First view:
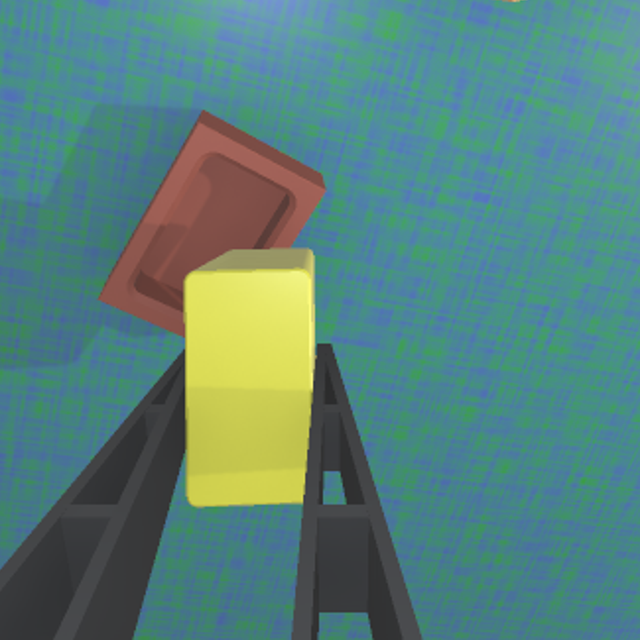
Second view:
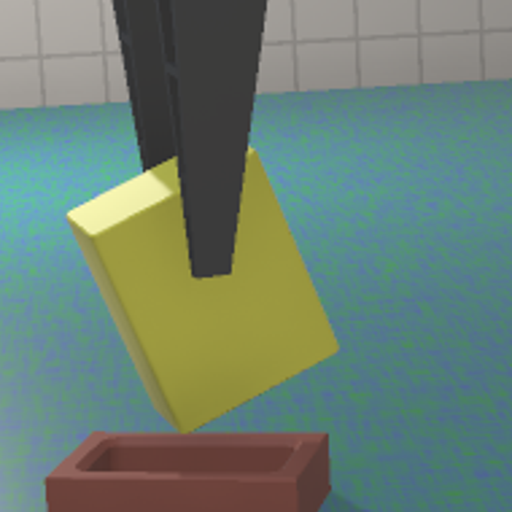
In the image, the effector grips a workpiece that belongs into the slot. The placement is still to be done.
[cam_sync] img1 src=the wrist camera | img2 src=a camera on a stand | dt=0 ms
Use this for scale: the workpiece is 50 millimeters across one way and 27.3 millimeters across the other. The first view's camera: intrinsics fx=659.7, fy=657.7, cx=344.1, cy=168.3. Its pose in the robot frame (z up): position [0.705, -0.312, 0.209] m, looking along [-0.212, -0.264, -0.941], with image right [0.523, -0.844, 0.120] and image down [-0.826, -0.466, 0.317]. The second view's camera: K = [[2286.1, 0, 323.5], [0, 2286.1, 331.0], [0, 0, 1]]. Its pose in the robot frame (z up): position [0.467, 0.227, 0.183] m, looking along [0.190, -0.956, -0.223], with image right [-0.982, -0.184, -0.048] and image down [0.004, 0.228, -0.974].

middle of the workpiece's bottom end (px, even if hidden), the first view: (270, 329)
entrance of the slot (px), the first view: (211, 245)
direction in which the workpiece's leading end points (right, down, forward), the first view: [-0.04, 0.05, 1.00]
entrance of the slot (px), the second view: (189, 454)
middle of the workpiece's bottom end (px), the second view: (246, 379)
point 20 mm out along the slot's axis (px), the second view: (185, 381)
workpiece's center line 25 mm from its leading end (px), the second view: (212, 302)
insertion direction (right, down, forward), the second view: [0.05, 0.97, 0.22]
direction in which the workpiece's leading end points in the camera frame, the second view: [0.36, 0.84, 0.40]
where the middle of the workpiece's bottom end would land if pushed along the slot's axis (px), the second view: (249, 427)
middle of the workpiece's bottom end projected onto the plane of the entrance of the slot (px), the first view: (270, 307)
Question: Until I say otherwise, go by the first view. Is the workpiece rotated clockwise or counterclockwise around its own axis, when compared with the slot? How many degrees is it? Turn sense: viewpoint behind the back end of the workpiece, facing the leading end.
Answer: counterclockwise, 31°
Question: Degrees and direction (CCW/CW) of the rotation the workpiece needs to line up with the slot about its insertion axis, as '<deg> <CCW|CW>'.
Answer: 31 CW
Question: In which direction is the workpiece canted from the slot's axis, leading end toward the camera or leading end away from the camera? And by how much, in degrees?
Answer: away, 21°
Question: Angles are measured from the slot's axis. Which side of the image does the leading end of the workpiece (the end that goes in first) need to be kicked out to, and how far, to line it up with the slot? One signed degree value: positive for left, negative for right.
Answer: 6°
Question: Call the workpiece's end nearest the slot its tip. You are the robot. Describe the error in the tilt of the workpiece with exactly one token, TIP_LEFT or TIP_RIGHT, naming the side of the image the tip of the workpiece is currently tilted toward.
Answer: TIP_RIGHT
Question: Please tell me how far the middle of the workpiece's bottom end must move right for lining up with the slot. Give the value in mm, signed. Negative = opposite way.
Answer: -19.9
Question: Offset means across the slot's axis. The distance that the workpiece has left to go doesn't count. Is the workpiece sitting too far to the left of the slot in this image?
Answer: No
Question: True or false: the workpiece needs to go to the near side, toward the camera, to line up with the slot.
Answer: True
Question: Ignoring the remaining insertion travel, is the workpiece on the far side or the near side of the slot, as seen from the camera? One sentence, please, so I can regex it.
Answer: It is on the far side.
